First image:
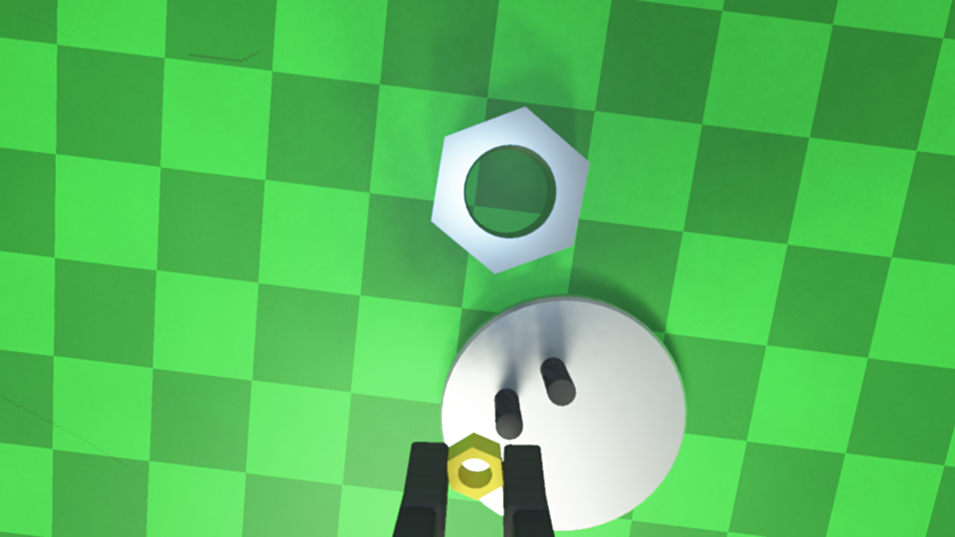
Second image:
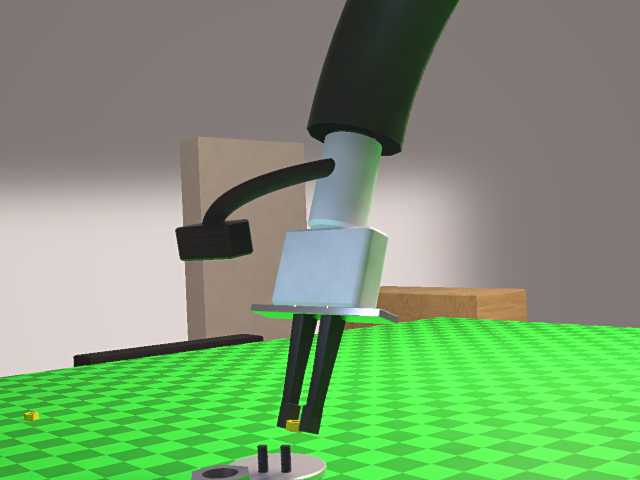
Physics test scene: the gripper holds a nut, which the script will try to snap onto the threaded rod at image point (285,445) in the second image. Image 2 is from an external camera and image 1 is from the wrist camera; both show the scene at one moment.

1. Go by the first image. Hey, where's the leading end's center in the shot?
(476, 456)
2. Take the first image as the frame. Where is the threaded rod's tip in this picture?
(509, 427)
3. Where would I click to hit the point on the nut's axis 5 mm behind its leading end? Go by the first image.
(475, 469)
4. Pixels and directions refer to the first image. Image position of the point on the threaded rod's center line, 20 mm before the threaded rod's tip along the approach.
(513, 465)
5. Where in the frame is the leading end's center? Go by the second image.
(295, 431)
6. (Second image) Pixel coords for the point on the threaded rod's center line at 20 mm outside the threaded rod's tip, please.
(284, 418)
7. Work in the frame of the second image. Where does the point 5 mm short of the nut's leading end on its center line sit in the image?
(296, 424)
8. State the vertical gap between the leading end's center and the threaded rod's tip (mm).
11 mm
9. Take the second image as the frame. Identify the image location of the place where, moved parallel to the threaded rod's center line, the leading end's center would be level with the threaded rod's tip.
(296, 446)
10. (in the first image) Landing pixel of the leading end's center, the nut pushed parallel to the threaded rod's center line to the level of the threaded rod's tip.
(477, 436)
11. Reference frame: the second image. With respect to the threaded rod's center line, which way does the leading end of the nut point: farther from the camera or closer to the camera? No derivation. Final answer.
closer
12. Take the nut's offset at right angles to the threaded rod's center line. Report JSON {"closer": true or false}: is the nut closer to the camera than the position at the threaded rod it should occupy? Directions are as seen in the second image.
{"closer": true}
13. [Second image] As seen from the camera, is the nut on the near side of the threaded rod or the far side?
near
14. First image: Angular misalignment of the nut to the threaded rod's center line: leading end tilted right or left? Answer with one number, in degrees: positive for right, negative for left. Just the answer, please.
2
